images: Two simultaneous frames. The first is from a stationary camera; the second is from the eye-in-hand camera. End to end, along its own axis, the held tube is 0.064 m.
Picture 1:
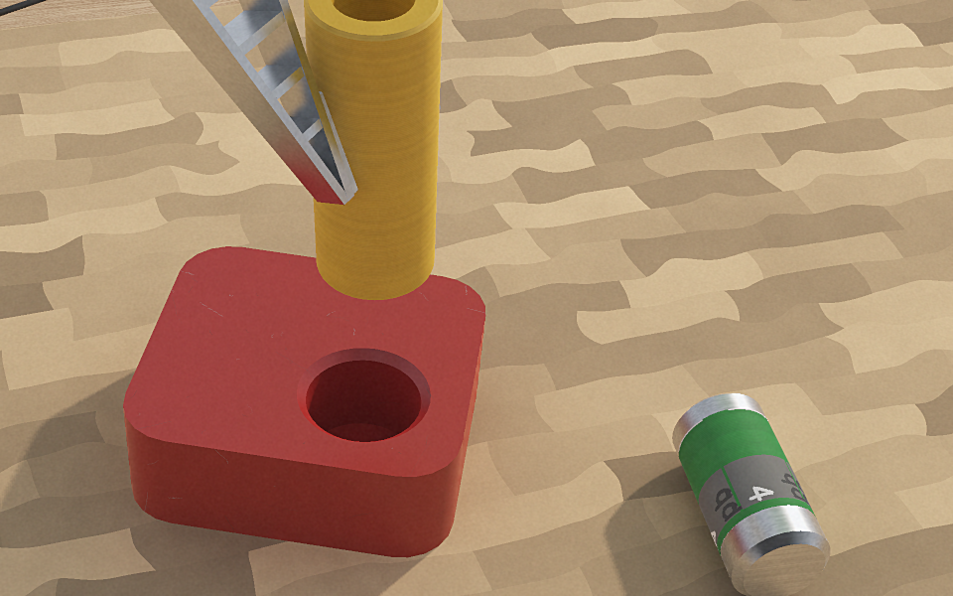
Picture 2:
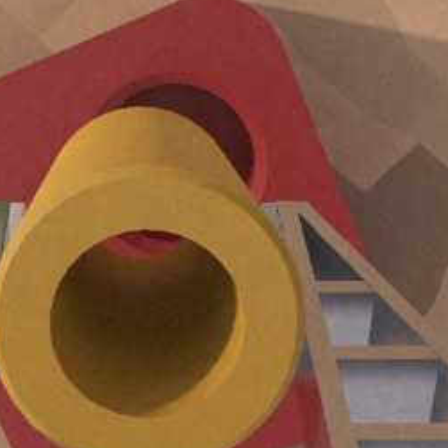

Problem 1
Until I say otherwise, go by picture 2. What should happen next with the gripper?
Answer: Tilt the held tube's back end 5 degrees left, pivoting on its tip. Shift the held tube 2 mm right. Then push it straight in.
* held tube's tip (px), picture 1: (375, 257)
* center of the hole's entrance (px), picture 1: (363, 393)
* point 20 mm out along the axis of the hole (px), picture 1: (367, 327)
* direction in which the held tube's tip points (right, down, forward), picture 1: [-0.04, 0.70, 0.71]
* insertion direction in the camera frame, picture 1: [-0.08, 0.75, 0.65]
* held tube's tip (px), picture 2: (141, 201)
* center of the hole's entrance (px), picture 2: (173, 165)
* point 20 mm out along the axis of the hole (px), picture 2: (165, 183)
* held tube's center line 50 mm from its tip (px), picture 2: (145, 285)
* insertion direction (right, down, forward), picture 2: [0.09, -0.21, 0.97]
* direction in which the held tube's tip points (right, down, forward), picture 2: [0.00, -0.20, 0.98]
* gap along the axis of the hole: 38 mm
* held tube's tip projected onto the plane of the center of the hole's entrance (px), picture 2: (161, 165)
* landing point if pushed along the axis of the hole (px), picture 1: (369, 388)
